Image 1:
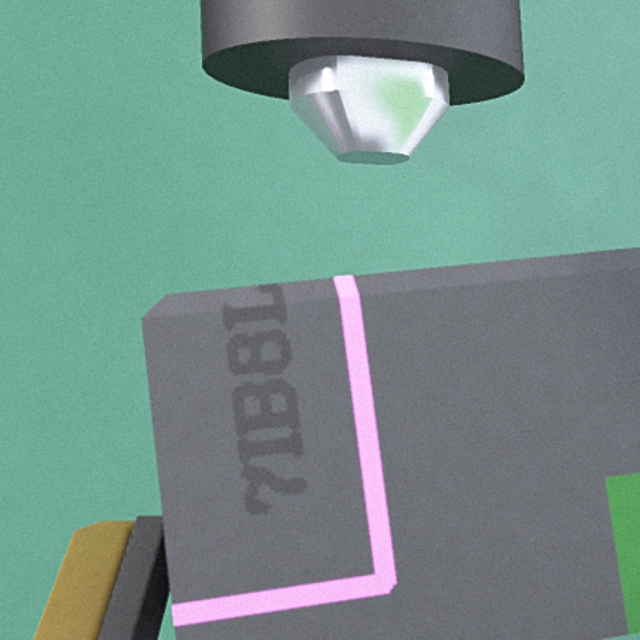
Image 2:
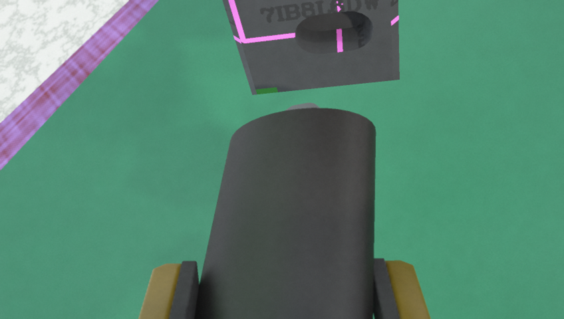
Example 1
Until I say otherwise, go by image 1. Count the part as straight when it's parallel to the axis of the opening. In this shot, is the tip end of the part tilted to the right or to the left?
It's tilted to the left.
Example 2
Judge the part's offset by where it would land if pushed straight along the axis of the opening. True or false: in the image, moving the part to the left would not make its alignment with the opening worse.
True
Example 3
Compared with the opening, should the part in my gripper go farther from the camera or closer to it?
It should go closer to the camera.
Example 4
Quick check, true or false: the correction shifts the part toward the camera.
True
